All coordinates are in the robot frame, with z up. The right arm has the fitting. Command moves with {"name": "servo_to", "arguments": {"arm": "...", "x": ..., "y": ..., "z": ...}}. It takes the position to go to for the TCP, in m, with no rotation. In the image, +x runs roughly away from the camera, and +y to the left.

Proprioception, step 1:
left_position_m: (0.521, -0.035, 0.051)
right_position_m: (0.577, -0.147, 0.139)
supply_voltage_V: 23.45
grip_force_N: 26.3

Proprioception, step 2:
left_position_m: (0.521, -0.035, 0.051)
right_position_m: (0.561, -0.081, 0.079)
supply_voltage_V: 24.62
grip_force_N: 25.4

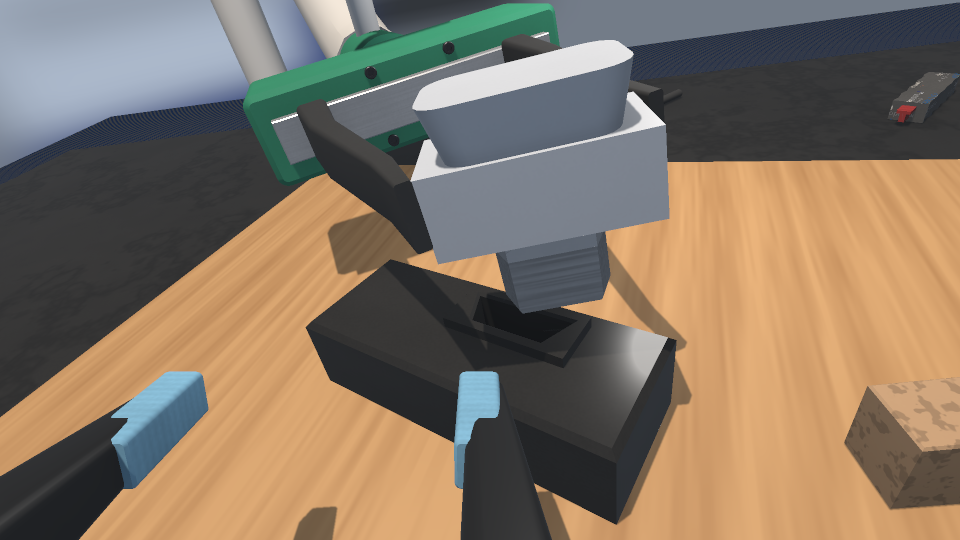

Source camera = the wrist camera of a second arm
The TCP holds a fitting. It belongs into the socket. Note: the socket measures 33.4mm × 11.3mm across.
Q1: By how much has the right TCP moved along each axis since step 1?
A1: (-0.016, 0.066, -0.060)
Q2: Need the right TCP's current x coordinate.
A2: 0.561 m
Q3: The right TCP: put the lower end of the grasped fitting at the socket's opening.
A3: {"name": "servo_to", "arguments": {"arm": "right", "x": 0.568, "y": -0.067, "z": 0.067}}
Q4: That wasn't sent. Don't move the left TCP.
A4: {"name": "servo_to", "arguments": {"arm": "left", "x": 0.521, "y": -0.035, "z": 0.051}}
